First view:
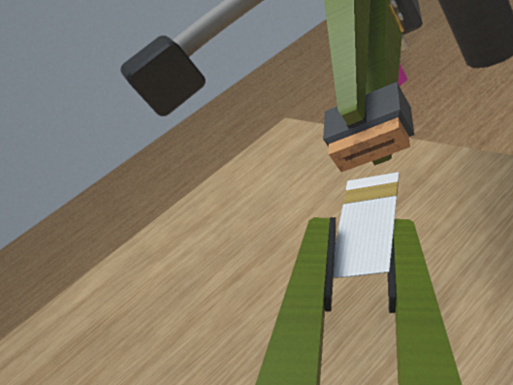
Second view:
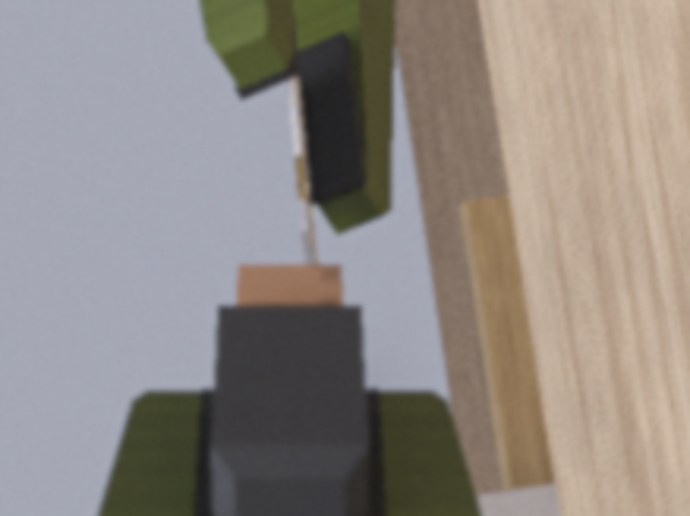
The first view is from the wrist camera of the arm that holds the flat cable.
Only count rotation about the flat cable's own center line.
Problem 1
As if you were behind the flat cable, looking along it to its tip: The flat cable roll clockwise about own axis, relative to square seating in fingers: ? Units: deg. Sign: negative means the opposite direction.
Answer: -20
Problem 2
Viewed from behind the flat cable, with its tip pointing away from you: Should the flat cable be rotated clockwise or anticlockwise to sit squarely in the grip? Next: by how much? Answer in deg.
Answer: Clockwise, 20°
